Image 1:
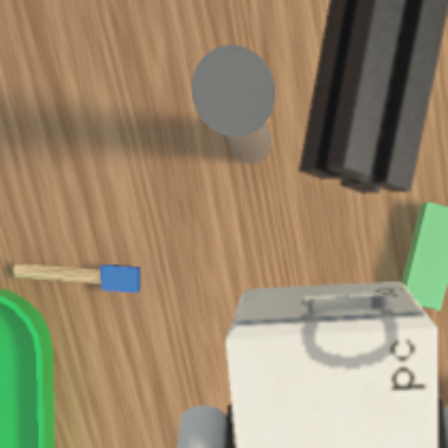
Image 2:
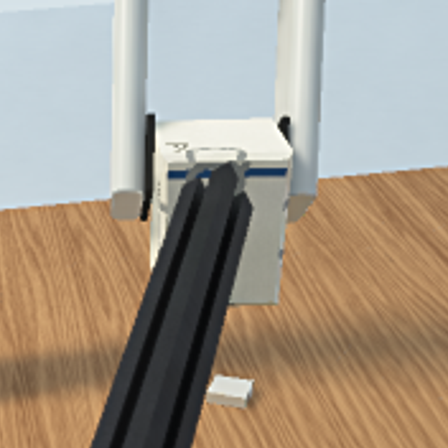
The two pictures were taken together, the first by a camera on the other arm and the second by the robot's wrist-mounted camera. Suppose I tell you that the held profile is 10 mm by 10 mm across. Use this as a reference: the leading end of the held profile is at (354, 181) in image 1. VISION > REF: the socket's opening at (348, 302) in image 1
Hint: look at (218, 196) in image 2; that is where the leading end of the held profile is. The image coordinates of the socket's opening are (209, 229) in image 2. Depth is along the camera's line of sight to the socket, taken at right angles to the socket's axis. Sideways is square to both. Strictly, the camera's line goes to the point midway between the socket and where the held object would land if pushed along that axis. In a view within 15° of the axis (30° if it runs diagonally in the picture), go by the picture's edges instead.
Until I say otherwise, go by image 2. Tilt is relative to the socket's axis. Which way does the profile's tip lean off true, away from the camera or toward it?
Toward

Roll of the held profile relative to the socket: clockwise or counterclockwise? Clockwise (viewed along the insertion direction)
counterclockwise

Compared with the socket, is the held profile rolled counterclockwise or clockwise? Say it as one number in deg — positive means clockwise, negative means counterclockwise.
-31

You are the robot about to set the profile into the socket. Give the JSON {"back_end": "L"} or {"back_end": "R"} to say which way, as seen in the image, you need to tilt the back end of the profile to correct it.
{"back_end": "R"}

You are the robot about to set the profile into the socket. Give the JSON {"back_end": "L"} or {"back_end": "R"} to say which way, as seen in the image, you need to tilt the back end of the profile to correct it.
{"back_end": "R"}

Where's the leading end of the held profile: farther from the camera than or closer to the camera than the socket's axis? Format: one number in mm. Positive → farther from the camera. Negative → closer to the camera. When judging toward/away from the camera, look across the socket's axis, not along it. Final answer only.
-10.7

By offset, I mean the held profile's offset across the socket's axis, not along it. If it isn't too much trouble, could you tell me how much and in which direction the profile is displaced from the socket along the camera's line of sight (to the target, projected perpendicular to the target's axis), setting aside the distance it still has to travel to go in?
10.7 mm toward the camera
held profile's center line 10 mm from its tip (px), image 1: (370, 94)
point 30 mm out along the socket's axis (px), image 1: (339, 64)
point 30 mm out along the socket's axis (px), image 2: (226, 281)
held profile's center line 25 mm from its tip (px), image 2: (196, 268)
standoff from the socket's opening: 16.5 mm
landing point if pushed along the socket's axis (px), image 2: (208, 171)
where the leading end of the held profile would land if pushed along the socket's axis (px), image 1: (359, 317)
